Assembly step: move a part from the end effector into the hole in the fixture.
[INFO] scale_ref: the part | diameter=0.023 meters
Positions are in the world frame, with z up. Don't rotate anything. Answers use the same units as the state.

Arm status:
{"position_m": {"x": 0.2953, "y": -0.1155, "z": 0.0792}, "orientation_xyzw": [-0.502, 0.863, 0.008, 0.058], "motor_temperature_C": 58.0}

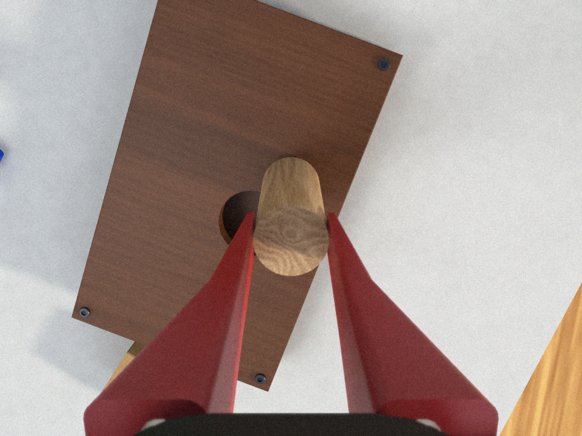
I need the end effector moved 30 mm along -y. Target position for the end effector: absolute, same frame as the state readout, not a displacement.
{"x": 0.2953, "y": -0.1455, "z": 0.0792}
